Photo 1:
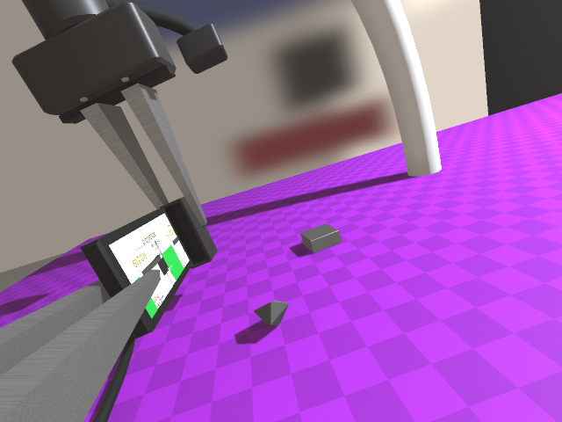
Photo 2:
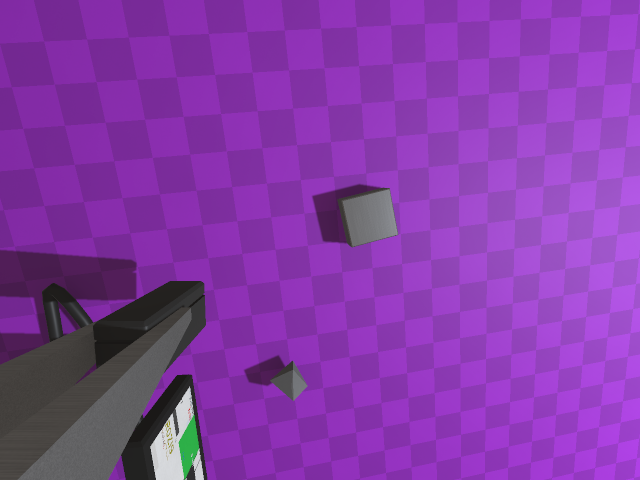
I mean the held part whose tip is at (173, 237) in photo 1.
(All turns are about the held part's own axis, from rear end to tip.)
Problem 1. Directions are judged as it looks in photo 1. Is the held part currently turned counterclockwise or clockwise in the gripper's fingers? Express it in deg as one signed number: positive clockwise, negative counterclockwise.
-23
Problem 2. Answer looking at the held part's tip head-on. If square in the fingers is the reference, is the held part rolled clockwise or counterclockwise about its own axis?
clockwise
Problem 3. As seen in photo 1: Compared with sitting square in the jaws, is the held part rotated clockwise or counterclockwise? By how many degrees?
counterclockwise, 23°
